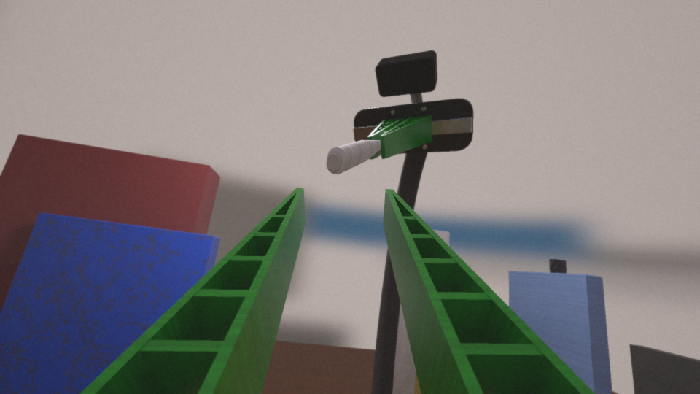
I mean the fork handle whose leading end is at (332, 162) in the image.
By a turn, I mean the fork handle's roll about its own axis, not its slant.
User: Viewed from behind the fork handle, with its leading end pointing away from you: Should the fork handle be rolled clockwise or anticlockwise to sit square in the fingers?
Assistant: Clockwise

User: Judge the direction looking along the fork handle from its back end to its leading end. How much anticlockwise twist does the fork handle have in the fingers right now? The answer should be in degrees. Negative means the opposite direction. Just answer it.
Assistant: 18

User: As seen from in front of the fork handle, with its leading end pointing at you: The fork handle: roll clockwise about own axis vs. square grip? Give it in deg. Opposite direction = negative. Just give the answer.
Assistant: 18

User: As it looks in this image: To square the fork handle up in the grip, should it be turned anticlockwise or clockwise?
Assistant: Anticlockwise
